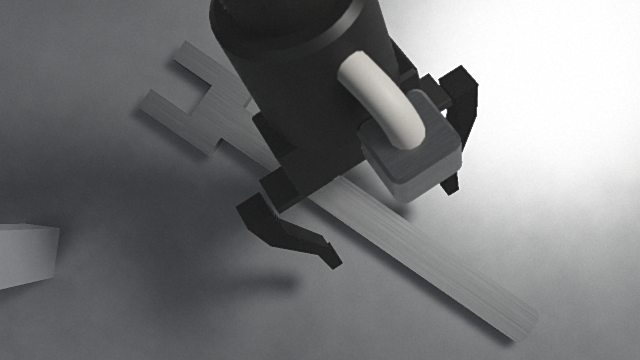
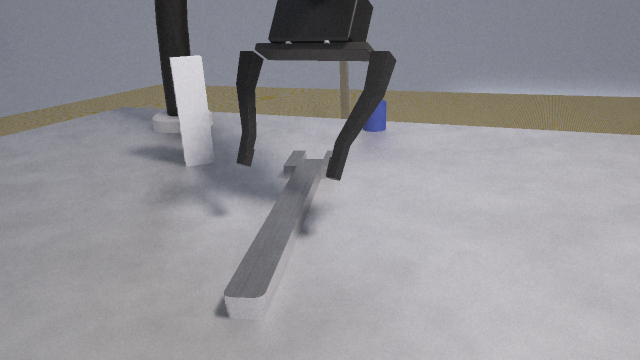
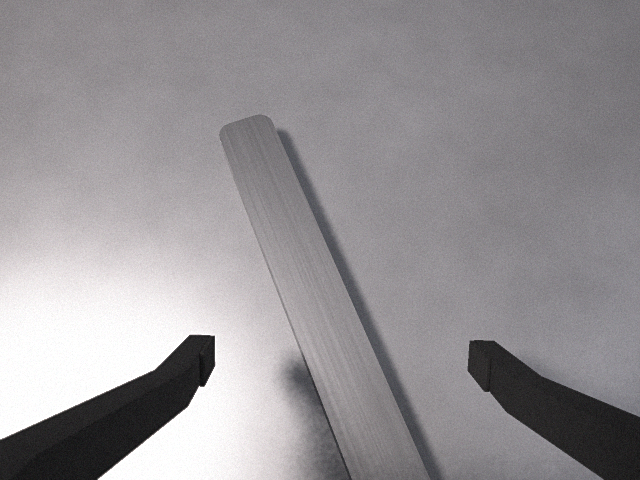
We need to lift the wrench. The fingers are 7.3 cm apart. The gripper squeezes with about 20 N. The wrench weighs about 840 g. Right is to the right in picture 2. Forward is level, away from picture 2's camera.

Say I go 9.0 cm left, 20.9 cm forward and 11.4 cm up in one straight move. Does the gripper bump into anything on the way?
No
